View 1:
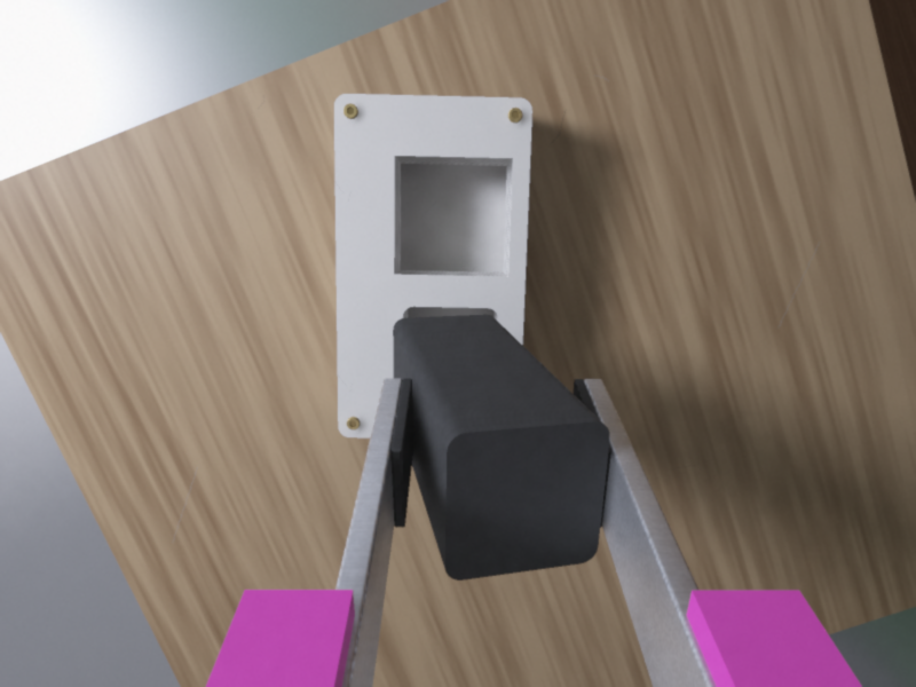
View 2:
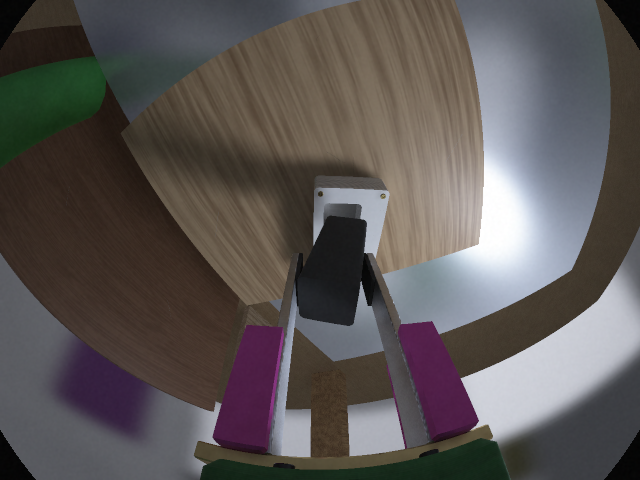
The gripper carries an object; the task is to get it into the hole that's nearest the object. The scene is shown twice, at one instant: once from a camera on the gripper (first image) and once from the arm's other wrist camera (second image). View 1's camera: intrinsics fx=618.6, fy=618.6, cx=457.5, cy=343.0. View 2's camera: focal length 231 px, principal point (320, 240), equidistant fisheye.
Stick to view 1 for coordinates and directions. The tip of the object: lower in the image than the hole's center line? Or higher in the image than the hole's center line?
higher

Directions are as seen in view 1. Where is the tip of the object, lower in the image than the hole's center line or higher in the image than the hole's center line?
higher

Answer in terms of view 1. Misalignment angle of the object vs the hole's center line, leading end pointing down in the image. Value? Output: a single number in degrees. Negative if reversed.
-8.0

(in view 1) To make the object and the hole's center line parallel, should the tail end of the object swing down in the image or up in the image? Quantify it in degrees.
up, 8.0°

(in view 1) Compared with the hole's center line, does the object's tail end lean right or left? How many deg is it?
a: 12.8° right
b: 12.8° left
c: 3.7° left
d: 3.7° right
a

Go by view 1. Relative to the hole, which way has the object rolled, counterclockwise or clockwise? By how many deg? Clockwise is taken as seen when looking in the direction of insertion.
counterclockwise, 1.0°
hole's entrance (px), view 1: (449, 354)
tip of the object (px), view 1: (445, 366)
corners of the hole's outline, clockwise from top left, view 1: (402, 306), (498, 308), (495, 401), (402, 399)
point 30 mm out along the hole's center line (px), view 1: (448, 373)
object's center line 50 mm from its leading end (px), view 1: (488, 438)
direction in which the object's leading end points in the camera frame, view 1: [-0.22, -0.31, 0.92]
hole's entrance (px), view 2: (341, 219)
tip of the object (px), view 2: (345, 235)
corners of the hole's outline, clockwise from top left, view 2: (324, 203), (362, 204), (357, 234), (322, 234)
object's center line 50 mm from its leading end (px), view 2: (335, 272)
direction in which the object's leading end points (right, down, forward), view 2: [0.22, -0.49, 0.84]
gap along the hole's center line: 22.5 mm
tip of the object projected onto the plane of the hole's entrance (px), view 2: (343, 220)
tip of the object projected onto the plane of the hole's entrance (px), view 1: (446, 352)
